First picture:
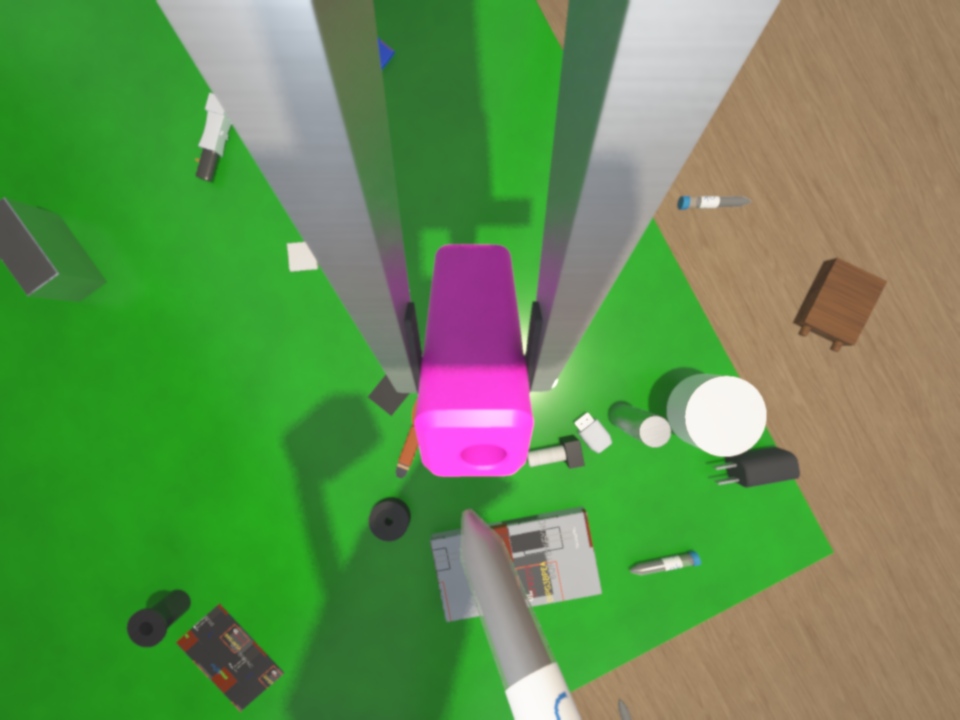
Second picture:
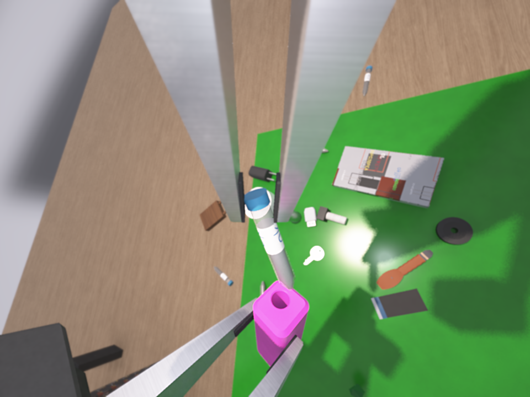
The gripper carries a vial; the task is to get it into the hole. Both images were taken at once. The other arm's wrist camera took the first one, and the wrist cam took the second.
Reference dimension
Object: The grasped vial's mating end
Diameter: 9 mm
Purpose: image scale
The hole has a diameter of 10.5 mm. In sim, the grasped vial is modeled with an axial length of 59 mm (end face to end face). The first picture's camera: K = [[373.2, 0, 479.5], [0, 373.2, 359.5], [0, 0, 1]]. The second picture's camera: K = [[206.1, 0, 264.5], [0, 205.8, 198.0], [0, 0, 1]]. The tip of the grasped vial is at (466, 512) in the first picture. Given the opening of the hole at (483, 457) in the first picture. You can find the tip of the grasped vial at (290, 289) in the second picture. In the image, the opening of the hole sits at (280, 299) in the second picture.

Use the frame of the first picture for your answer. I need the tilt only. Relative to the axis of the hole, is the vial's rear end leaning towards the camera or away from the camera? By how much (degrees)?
4 degrees towards
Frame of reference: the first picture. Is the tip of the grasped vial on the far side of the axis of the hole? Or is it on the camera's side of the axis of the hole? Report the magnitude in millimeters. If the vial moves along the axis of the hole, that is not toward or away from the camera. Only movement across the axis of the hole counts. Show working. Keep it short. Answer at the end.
The first picture: tip at (466, 512), hole at (483, 457)
The second picture: tip at (290, 289), hole at (280, 299)
Let g be the gap along the axis, d the offset away from the first picture's camera, and s the offset to the right in the first picture
s ≈ -3.7 mm
In the first picture it looks 11.1 mm out along the axis: 0.88 g + 0.48 d + 0.01 s = 11.1
In the second picture it looks 5.2 mm across the axis (right is positive): 0.61 d - 0.79 s = 5.2
Solving: g = 10.6 mm, d = 3.7 mm
So: 3.7 mm to the far side
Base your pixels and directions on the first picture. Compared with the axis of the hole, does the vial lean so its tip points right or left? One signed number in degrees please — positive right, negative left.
-21
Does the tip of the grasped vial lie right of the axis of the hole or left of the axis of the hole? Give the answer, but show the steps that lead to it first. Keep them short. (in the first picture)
Tip at (466, 512), hole at (483, 457)
Gap along the axis ≈ 10.7 mm
Pushed straight in, it lands at (467, 465)
Its miss has a component of 16.4 px left
Scale that way ≈ 4.4 px/mm
Offset = 16.4 / 4.4 = 3.7 mm
So: left
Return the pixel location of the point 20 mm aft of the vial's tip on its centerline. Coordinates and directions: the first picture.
(507, 615)
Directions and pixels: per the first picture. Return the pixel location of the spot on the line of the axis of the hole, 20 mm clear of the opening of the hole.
(486, 554)
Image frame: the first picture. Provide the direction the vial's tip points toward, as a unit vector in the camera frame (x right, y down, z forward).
[-0.38, -0.63, 0.67]
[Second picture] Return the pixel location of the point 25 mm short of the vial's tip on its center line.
(277, 253)
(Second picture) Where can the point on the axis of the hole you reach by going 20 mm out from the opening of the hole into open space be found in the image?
(281, 279)
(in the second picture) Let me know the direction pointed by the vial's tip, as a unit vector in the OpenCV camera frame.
[0.31, 0.87, 0.39]
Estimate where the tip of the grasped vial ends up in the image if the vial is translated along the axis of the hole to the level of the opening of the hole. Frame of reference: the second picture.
(289, 298)
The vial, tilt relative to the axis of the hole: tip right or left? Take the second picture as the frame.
right
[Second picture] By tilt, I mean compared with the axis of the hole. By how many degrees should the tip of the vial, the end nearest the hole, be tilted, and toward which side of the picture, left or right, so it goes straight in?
19° to the left
